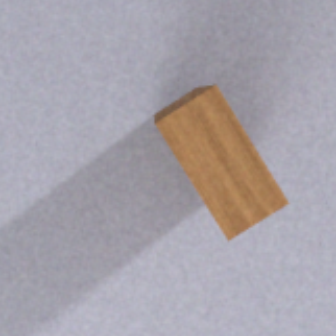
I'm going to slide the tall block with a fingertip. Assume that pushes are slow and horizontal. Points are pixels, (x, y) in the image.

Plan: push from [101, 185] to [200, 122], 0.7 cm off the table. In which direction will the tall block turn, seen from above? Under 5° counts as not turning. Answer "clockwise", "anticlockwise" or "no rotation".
clockwise
